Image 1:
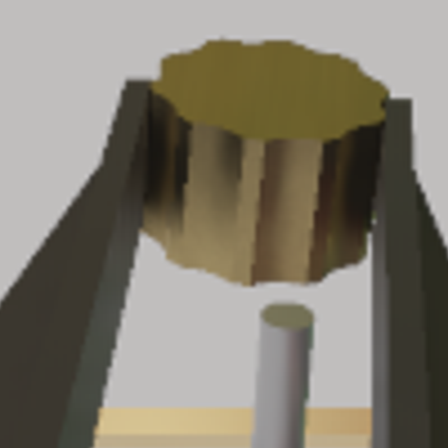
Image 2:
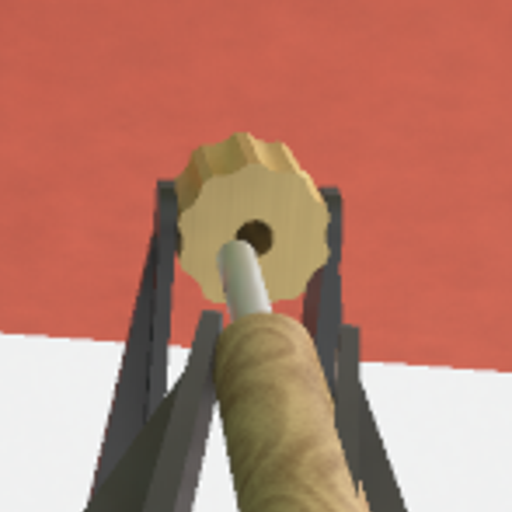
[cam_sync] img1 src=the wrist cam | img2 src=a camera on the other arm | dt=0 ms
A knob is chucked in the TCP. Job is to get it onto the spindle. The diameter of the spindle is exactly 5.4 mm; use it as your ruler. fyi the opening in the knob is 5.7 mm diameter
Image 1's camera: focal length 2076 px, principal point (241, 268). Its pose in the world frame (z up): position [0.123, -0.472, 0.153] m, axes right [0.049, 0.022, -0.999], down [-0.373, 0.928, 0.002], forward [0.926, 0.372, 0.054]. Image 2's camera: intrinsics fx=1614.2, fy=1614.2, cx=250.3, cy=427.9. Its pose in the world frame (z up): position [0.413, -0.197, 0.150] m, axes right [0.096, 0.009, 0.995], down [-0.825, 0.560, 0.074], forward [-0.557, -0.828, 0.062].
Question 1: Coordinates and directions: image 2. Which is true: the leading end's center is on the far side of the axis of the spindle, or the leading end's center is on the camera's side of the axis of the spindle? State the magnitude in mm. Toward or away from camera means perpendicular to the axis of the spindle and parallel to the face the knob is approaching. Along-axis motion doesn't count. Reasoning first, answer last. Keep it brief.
Image 2: leading end at (254, 238), spindle at (236, 258)
Image 1: leading end at (256, 228), spindle at (287, 315)
Let g be the gap along the axis, d the offset away from image 2's camera, and s the offset to the right in image 2
s ≈ 3.2 mm
In image 2 it looks 2.0 mm out along the axis: 0.38 g - 0.92 d + 0.02 s = 2.0
In image 1 it looks 8.1 mm out along the axis: 0.87 g - 0.47 d + 0.17 s = 8.1
Solving: g = 9.7 mm, d = 1.9 mm
Final answer: Far side, 1.9 mm

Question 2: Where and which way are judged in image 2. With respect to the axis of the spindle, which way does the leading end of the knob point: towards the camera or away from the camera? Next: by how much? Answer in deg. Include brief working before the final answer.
Leading end at (254, 238)
10 mm back along its center line: (244, 215)
If it were straight, that would be at (247, 214)
The difference has a component of 0.3 px away from the camera
At about 6.4 px/mm, that's 0.3 / 6.4 = 0.0 mm
Its back end leans asin(0.0 / 10) = 0° that way
Final answer: 0°

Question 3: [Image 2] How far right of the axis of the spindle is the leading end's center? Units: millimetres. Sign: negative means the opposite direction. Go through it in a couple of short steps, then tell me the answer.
Leading end at (254, 238), spindle at (236, 258)
Gap along the axis ≈ 9.7 mm
Pushed straight on, it lands at (262, 264)
Its miss has a component of 23.3 px right
Scale that way ≈ 7.35 px/mm
Offset = 23.3 / 7.35 = 3.2 mm
Final answer: 3.2

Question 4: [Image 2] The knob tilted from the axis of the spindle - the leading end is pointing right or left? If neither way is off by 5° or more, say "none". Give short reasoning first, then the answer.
Leading end at (254, 238)
10 mm back along its center line: (244, 215)
If it were straight, that would be at (247, 214)
The difference has a component of 2.4 px left
At about 6.8 px/mm, that's 2.4 / 6.8 = 0.4 mm
Its back end leans asin(0.4 / 10) = 2° that way, so its leading end points right
Final answer: none

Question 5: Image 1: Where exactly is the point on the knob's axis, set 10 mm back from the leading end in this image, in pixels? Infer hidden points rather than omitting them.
(266, 134)

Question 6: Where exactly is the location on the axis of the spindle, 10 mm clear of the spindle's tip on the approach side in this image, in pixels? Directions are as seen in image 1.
(294, 225)

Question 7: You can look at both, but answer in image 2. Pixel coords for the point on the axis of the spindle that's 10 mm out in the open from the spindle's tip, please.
(229, 232)

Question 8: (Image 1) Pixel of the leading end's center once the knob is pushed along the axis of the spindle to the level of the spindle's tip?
(250, 316)

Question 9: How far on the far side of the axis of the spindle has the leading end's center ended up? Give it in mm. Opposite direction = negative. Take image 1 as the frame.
-0.7
